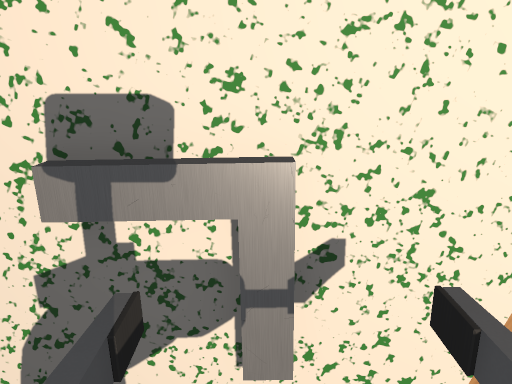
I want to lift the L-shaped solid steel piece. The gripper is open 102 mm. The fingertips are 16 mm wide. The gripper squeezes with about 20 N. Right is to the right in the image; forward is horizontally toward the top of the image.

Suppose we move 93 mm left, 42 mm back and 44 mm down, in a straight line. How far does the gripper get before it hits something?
All the way

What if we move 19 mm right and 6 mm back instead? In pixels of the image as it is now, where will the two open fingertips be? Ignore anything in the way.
(197, 324) and (483, 319)

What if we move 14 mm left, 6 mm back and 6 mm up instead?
(96, 337) and (394, 331)

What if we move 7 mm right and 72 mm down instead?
(193, 233) and (383, 229)

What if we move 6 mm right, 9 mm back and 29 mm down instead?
(177, 290) and (412, 286)

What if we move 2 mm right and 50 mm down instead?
(176, 250) and (389, 246)

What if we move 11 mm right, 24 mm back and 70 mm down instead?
(202, 275) and (388, 272)
